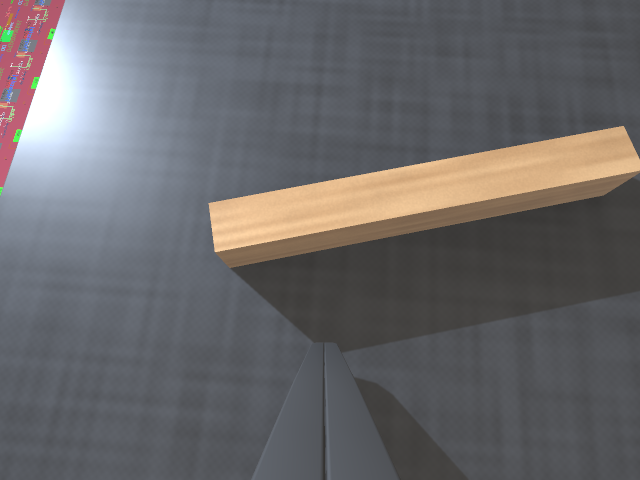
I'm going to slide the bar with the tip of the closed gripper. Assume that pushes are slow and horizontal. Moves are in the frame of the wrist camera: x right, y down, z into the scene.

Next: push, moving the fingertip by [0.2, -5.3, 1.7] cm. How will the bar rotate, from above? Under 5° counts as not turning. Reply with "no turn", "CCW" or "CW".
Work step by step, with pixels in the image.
The push goes from [324, 352] to [328, 189].
In the image, it goes mostly up.
The center of mass is at [421, 198]. Projected to the push's height, it's at [417, 204].
The push's line passes left of the center of mass.
Pushing up, left of the center of mass, turns it clockwise.
Answer: CW
